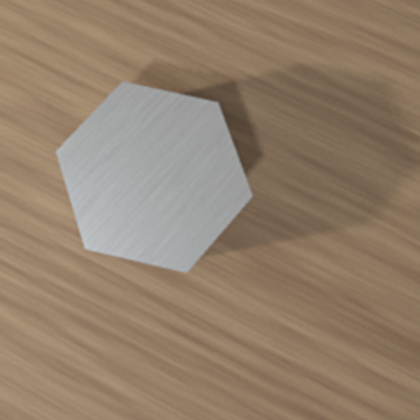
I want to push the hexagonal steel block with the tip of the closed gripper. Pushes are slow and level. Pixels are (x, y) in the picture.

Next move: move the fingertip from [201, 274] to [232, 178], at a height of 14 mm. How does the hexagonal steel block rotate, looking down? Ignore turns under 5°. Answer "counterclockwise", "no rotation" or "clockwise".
counterclockwise
